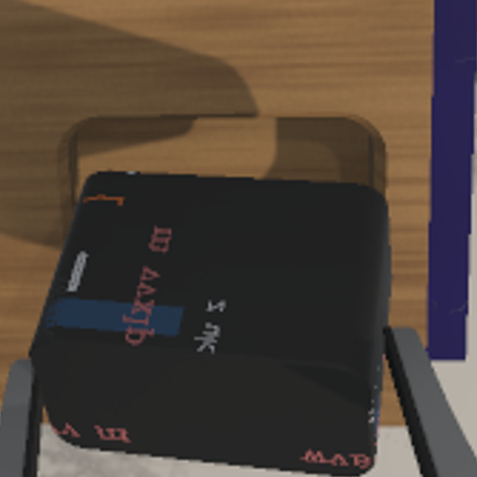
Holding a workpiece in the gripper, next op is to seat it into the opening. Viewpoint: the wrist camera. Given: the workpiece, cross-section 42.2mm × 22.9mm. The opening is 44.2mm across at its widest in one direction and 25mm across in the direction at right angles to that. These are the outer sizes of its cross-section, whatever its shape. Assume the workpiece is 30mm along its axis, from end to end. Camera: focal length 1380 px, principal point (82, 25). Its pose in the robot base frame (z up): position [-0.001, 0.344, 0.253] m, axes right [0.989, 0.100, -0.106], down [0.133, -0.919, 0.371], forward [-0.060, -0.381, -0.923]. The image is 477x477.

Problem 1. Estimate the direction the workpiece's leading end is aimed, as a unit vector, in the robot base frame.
[0.10, 0.32, -0.94]

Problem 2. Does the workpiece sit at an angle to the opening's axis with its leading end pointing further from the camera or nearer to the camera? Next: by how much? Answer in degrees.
Nearer, 18 deg

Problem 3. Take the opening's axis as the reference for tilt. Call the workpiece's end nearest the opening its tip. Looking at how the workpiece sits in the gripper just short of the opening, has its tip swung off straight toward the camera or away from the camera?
Its tip has swung 18° toward the camera.

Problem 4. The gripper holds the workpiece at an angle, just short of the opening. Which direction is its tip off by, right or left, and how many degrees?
Right, 8 degrees

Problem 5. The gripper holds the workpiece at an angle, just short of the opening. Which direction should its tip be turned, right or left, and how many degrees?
Left, 8 degrees

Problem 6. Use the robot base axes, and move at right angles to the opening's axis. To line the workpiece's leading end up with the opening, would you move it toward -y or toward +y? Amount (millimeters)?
+y, 0.3 mm

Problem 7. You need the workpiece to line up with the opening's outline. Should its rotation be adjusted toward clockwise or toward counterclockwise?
It should be adjusted toward clockwise.

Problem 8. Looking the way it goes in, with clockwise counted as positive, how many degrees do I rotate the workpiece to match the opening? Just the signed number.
+3

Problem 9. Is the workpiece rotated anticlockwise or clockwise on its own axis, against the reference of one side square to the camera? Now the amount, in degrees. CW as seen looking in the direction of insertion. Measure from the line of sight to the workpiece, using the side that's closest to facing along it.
Anticlockwise, 14 deg

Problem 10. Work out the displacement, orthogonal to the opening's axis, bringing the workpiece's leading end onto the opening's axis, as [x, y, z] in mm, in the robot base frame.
[-2.4, 0.3, 0.0]

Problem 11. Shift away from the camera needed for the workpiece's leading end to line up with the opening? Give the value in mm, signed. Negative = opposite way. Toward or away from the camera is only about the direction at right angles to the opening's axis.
-0.6

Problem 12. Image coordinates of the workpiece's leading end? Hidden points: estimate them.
(237, 232)

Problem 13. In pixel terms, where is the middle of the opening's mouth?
(220, 200)

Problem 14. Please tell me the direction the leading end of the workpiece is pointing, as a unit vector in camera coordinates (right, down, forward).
[0.24, -0.63, 0.74]

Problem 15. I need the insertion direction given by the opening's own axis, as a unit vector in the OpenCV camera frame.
[0.11, -0.37, 0.92]

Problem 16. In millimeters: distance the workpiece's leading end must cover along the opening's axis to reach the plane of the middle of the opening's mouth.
7.8 mm

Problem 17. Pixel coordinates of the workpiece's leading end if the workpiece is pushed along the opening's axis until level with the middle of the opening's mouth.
(237, 204)
